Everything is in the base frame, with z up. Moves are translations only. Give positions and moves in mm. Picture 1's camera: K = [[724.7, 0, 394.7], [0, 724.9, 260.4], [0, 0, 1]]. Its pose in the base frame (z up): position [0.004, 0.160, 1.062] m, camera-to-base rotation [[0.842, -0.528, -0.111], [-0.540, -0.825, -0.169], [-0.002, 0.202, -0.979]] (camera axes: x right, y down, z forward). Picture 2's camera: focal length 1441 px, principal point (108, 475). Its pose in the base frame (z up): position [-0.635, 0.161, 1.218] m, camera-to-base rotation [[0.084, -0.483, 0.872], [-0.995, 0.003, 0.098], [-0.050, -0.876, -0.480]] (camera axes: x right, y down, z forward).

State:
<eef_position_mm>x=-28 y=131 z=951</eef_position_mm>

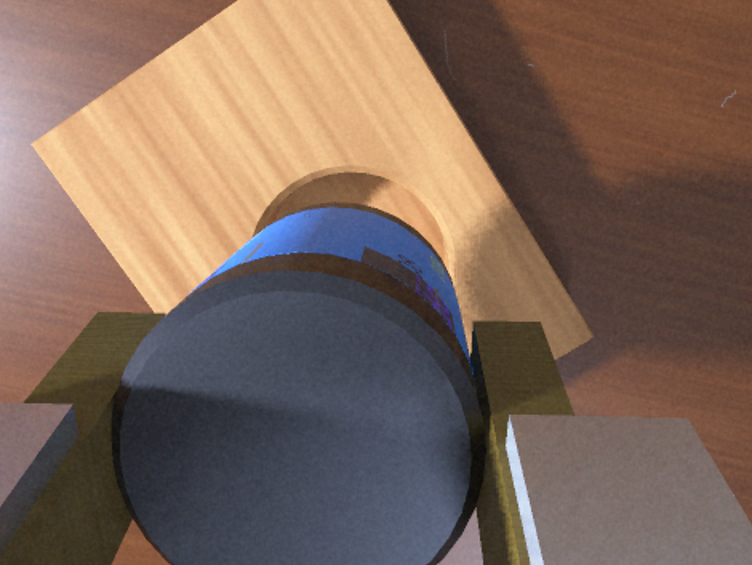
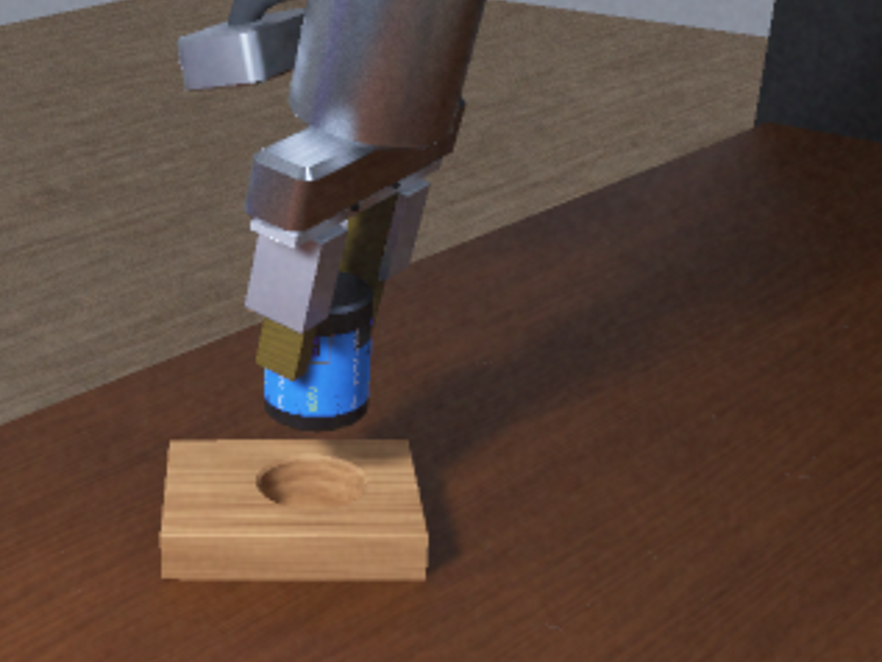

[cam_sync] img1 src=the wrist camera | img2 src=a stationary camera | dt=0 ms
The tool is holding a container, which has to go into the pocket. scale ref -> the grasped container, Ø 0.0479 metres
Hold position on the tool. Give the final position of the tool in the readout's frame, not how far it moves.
x=-28 y=131 z=951
